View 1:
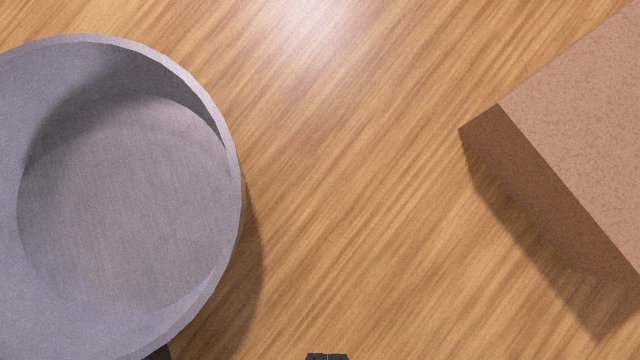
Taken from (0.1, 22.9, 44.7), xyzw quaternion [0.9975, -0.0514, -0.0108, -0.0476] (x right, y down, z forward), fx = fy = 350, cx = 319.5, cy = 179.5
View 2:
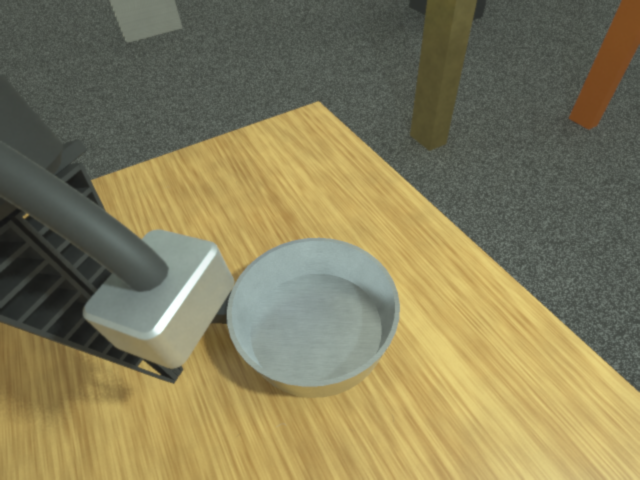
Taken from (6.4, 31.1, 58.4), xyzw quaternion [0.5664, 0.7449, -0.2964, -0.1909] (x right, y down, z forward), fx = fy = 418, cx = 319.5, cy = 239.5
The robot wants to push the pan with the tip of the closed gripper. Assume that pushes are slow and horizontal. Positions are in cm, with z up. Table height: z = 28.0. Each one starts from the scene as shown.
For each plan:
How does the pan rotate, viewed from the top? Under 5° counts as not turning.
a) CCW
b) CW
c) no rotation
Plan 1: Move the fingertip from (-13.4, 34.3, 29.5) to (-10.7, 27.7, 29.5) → c
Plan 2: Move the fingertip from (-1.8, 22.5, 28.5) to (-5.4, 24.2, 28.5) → a
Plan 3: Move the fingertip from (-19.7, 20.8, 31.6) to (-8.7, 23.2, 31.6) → c
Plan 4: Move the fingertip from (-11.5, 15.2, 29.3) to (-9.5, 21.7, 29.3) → c
